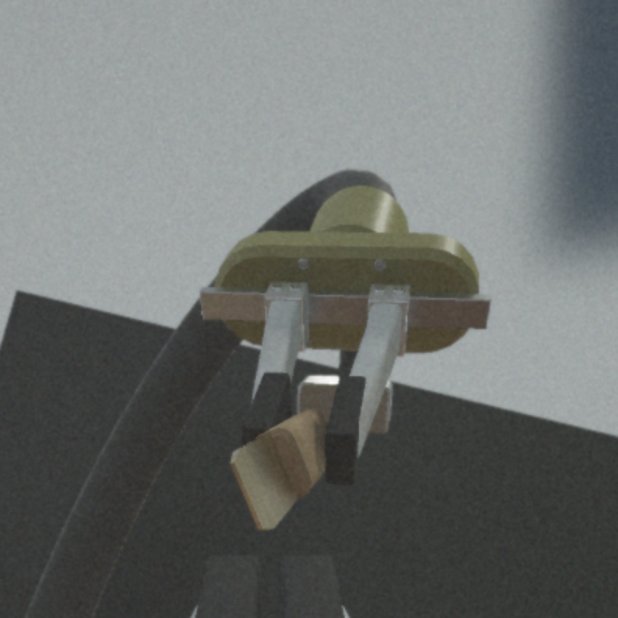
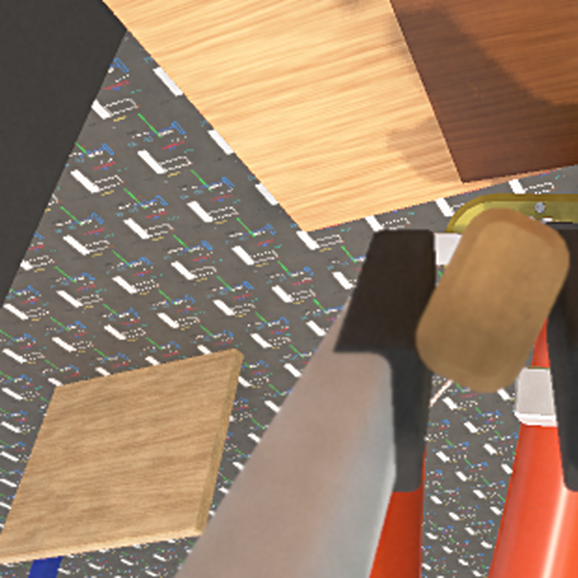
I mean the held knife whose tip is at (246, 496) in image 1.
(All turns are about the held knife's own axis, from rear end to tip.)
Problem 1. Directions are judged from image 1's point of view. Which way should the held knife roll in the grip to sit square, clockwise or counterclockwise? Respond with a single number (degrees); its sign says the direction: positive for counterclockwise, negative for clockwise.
-26

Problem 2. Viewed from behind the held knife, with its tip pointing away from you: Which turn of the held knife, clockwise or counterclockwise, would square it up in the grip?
counterclockwise

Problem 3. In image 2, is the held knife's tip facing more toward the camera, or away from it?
away

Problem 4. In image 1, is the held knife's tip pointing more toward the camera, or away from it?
toward

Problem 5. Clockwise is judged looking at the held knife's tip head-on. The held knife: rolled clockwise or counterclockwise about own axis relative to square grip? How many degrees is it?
counterclockwise, 26°

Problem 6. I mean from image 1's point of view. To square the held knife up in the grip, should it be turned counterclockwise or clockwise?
clockwise
